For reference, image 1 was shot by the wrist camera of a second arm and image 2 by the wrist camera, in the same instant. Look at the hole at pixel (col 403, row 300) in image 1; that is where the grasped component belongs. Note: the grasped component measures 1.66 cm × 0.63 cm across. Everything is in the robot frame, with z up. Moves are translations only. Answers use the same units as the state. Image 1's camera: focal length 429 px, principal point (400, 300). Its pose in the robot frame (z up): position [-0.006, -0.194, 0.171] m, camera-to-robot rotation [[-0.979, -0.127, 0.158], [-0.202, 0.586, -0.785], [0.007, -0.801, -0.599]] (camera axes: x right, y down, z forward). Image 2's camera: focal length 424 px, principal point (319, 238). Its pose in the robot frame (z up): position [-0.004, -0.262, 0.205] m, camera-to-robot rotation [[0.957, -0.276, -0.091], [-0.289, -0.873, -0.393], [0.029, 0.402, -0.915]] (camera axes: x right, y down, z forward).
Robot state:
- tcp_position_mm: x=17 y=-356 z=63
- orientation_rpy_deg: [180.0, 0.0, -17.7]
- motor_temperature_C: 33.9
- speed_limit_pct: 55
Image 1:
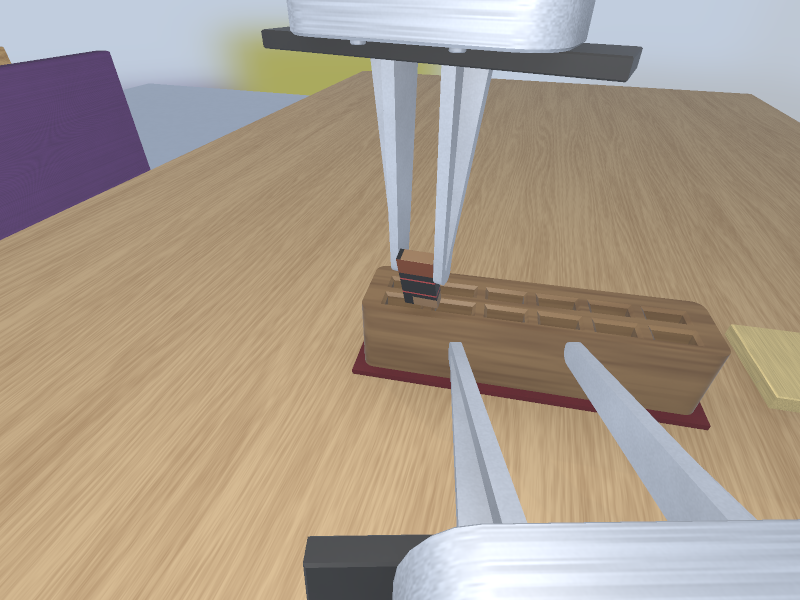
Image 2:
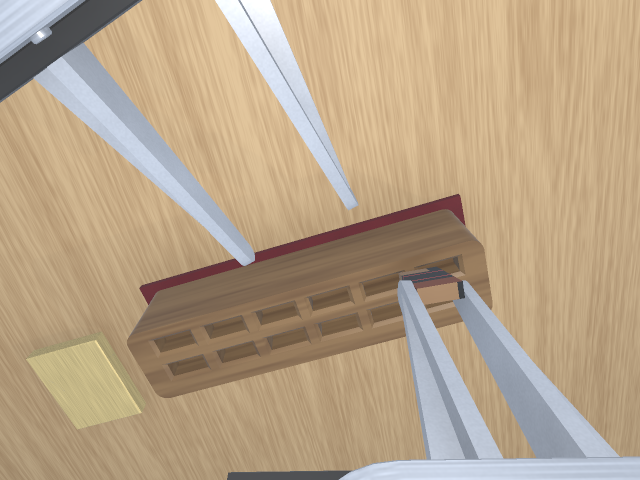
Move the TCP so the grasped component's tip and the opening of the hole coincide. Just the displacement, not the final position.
x=10 y=-2 z=-3
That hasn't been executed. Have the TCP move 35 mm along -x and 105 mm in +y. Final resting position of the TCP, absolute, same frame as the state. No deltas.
x=-18 y=-251 z=63
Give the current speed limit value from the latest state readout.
55%
